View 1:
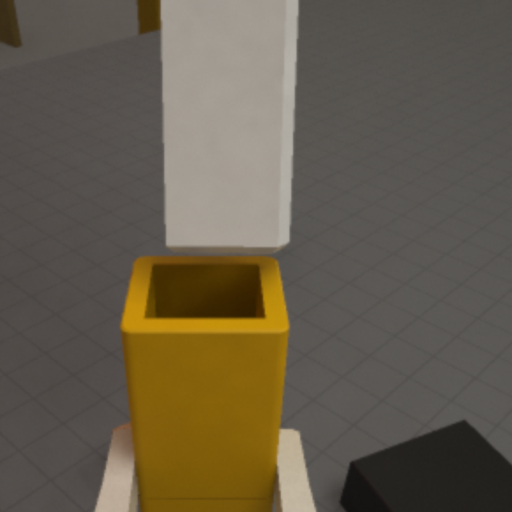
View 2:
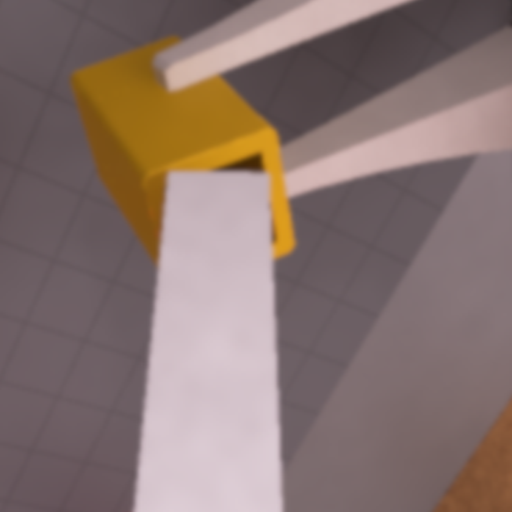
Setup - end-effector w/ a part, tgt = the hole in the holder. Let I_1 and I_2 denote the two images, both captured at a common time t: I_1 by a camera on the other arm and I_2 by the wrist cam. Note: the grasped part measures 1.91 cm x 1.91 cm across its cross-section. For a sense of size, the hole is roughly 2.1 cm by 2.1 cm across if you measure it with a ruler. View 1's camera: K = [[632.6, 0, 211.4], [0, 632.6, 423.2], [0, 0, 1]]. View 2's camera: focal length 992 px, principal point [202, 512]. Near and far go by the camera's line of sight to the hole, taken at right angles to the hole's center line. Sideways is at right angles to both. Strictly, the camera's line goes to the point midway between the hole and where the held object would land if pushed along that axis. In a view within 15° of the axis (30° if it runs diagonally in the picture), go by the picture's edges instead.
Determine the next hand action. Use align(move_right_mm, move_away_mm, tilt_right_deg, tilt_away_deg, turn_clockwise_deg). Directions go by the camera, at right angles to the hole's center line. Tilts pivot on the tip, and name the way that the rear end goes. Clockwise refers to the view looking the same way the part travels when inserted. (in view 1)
align(-4.7, -2.6, 0, -21, -12)
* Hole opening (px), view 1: [205, 289]
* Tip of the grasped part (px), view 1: [231, 250]
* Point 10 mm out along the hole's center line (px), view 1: [204, 237]
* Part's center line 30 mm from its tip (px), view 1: [233, 64]
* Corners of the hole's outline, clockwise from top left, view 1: [152, 264], [258, 264], [265, 318], [143, 318]
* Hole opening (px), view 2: [223, 216]
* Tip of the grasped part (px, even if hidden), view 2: [218, 213]
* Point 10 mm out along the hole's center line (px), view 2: [240, 237]
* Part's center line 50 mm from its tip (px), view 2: [213, 374]
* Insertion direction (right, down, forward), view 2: [-0.33, -0.64, 0.69]
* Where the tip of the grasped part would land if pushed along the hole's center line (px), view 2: [207, 199]
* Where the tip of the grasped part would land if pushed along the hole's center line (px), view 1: [230, 283]
